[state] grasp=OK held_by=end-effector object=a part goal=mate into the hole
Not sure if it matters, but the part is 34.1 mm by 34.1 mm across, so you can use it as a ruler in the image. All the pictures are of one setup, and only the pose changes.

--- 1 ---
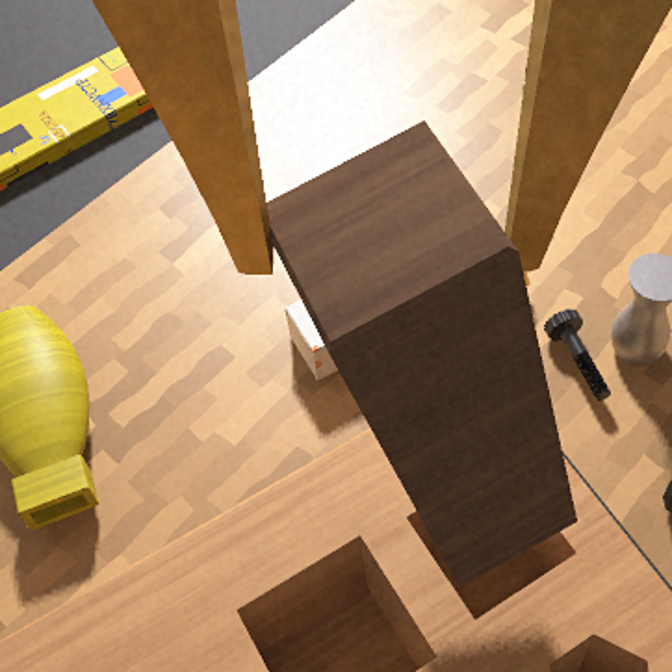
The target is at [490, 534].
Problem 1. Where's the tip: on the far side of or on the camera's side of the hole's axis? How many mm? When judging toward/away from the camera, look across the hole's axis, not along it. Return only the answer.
Camera's side, 2.7 mm
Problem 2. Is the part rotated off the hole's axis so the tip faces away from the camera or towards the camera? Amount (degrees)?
Away, 4 degrees
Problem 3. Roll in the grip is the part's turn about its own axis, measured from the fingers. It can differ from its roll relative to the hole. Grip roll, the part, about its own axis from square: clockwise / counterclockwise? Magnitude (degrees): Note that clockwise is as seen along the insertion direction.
Counterclockwise, 25 degrees
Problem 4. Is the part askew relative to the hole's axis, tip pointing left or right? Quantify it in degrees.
Right, 11 degrees

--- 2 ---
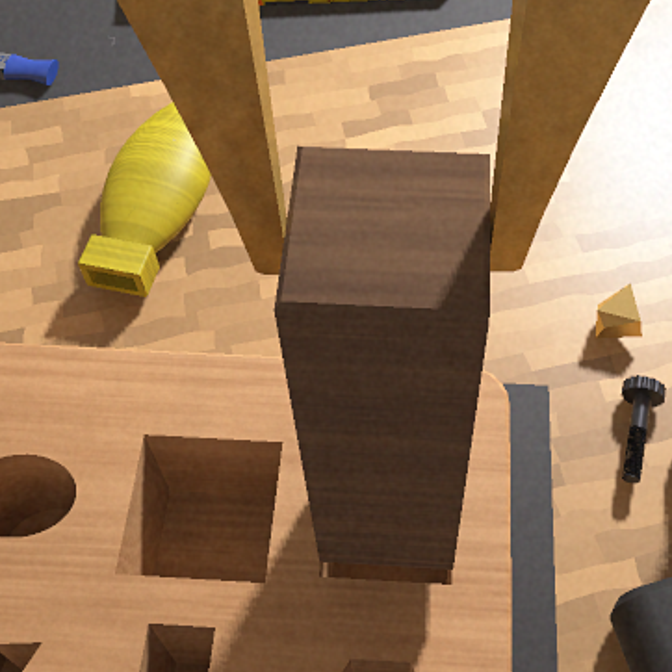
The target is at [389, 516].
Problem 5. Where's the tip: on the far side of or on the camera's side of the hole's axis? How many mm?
0.0 mm
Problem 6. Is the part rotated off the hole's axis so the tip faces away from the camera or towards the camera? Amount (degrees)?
0 degrees
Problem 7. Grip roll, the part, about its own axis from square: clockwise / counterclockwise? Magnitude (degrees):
Clockwise, 4 degrees
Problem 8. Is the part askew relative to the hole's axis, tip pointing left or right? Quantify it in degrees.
0 degrees

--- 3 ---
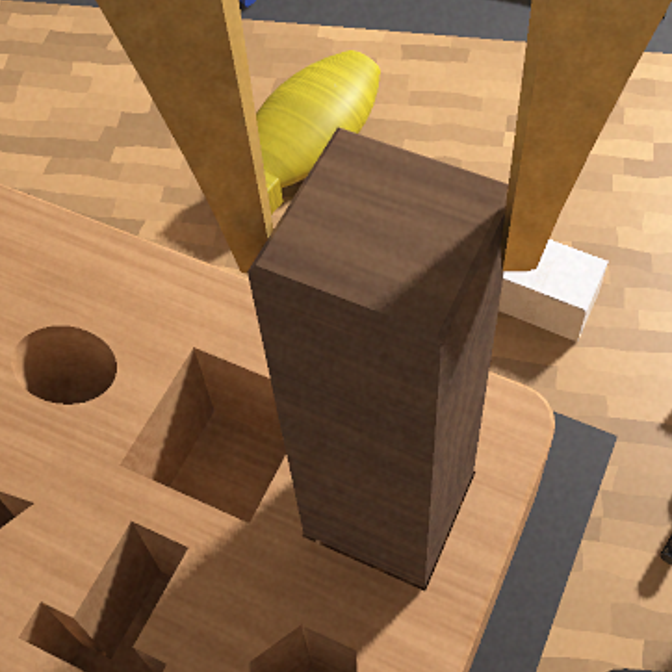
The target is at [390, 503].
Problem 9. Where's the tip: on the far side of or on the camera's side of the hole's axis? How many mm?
0.0 mm
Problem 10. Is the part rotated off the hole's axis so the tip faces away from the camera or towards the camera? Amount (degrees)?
0 degrees
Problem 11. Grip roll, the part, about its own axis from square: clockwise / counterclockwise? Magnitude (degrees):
Clockwise, 25 degrees
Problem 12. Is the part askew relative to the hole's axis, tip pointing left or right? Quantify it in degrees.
0 degrees

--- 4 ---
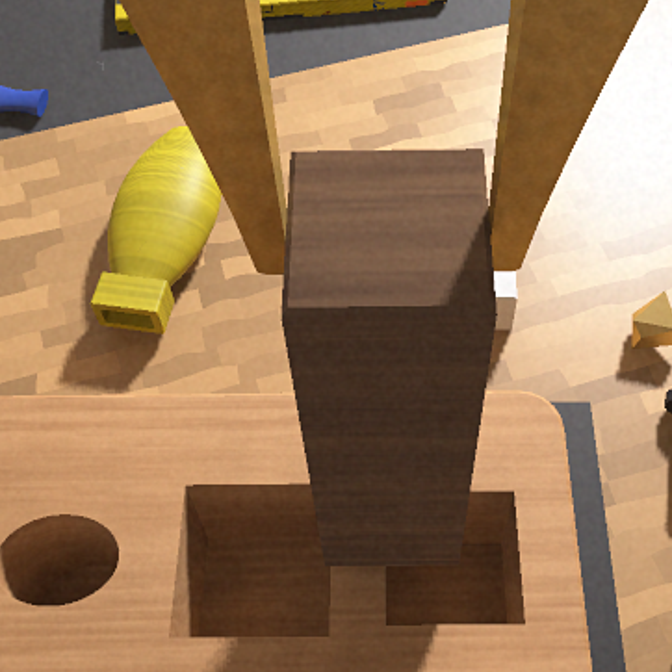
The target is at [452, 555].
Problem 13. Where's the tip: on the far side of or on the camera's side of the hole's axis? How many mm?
Far side, 11.8 mm
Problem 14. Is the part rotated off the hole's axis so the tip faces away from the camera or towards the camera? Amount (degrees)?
0 degrees
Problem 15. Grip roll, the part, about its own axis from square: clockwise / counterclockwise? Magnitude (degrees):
0 degrees
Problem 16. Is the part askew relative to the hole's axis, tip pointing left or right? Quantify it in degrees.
0 degrees

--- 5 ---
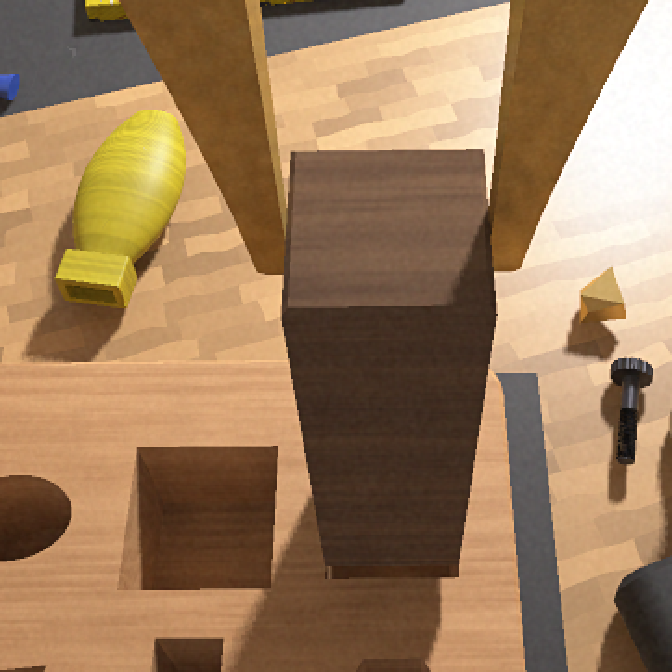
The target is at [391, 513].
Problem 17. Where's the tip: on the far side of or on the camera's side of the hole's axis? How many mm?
0.0 mm
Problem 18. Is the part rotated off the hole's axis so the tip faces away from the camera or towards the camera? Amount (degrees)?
0 degrees
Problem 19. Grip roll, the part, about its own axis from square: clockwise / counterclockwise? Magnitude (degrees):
0 degrees
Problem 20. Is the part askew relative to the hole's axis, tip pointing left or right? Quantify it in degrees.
0 degrees

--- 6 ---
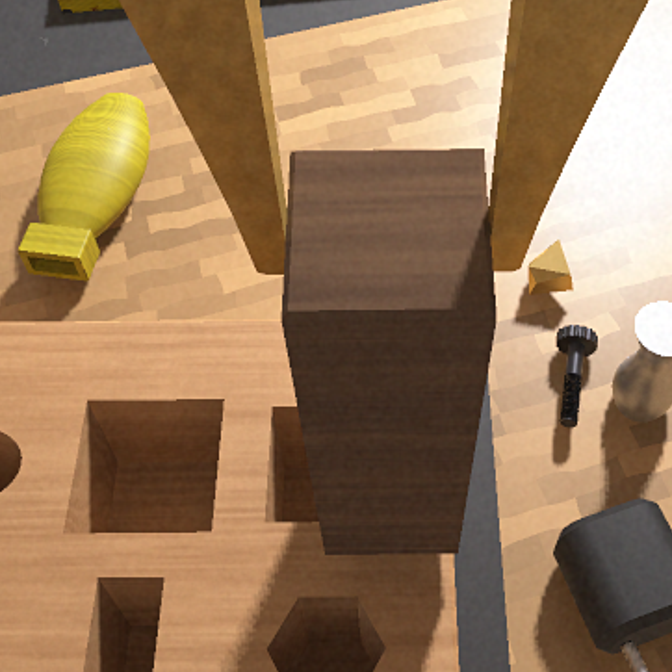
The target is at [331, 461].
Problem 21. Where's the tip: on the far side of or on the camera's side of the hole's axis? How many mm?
Camera's side, 13.5 mm
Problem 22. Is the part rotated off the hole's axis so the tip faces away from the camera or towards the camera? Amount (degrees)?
Away, 3 degrees
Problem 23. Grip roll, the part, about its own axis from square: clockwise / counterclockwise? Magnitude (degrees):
0 degrees
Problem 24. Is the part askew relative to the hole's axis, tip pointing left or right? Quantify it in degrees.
0 degrees
